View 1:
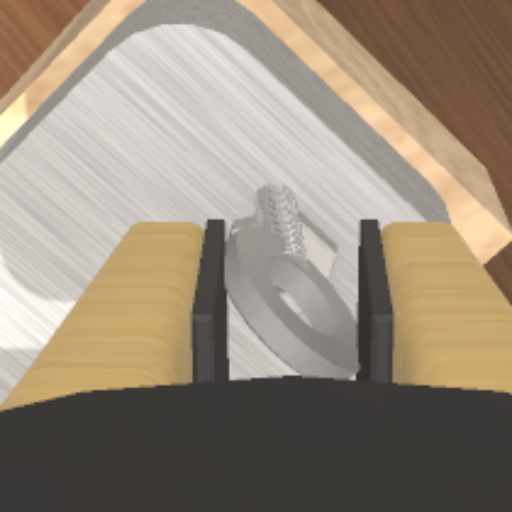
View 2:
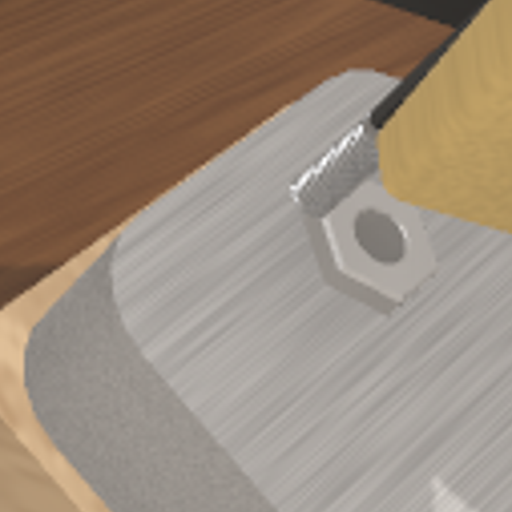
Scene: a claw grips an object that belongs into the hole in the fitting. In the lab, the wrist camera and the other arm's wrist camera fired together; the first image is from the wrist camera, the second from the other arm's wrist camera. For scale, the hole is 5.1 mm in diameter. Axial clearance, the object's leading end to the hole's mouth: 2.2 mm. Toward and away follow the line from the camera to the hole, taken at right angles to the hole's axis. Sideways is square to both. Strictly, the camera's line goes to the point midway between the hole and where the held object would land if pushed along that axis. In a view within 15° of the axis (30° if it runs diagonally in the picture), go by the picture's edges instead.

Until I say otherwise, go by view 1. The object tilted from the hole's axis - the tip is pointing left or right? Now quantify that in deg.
6° left
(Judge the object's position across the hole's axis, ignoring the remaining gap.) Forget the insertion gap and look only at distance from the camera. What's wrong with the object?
Too close to the camera.
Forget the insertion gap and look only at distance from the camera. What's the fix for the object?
Move it away from the camera.
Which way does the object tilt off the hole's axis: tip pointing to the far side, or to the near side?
Near side
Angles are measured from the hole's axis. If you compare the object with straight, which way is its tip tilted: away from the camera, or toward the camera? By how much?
Toward the camera, 8 degrees
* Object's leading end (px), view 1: (274, 199)
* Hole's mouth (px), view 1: (277, 271)
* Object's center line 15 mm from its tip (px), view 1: (289, 289)
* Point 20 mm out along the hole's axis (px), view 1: (274, 376)
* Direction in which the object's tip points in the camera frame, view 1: [-0.10, -0.48, 0.87]
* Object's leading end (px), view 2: (307, 199)
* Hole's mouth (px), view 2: (381, 235)
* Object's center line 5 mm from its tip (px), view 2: (347, 164)
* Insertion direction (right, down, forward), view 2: [-0.52, 0.43, 0.74]
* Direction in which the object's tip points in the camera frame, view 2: [-0.62, 0.49, 0.62]
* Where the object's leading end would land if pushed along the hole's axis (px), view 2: (293, 213)
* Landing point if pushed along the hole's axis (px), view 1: (274, 191)
